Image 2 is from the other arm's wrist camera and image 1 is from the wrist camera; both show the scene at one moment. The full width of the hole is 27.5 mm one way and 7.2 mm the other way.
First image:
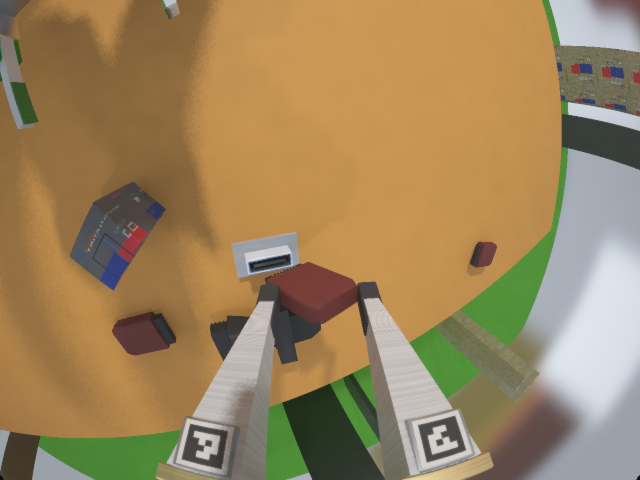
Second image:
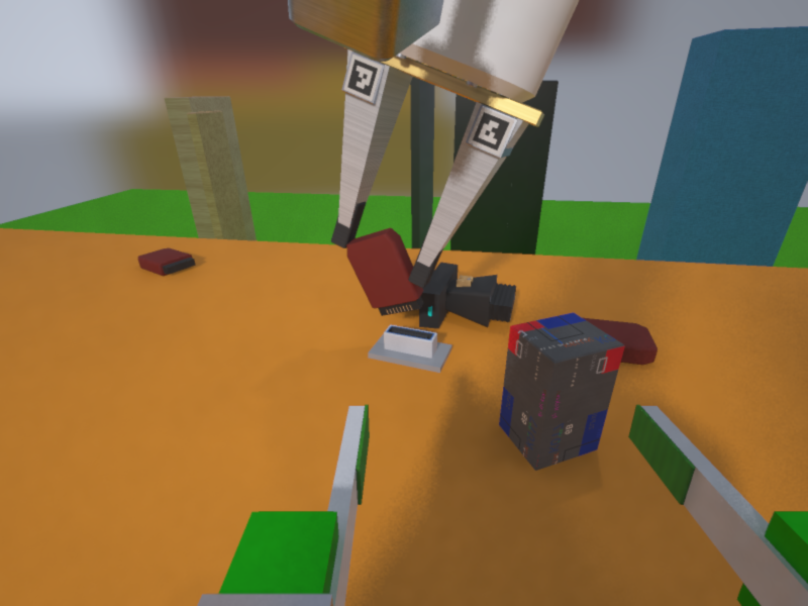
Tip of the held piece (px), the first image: (283, 275)
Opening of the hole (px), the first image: (270, 263)
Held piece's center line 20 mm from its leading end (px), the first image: (303, 285)
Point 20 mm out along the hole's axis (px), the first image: (276, 278)
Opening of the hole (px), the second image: (410, 332)
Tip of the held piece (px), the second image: (402, 309)
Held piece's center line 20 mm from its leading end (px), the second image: (389, 281)
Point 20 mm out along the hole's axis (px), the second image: (410, 303)
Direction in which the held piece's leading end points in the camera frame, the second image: [0.38, 0.84, 0.39]
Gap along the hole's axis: 14 mm
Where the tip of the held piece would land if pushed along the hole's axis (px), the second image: (402, 329)
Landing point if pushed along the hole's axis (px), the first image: (279, 265)

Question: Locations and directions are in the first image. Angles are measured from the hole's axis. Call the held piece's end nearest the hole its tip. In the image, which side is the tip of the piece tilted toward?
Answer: Left

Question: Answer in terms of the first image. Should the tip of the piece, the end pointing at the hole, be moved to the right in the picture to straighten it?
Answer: Yes

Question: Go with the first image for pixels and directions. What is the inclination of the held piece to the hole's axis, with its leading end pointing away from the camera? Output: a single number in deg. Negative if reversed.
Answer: 1

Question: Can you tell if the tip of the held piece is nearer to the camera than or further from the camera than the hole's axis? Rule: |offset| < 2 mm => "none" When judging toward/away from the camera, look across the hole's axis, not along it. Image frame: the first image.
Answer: Further

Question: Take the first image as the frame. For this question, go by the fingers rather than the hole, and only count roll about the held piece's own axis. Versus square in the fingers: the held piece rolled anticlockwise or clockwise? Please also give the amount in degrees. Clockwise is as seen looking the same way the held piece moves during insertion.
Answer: Anticlockwise, 5°

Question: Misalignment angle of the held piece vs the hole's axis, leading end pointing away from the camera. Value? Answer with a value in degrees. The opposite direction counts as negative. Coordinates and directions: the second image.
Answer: -2

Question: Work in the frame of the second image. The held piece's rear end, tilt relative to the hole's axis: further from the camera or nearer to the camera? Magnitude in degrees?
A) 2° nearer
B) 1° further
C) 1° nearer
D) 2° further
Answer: D
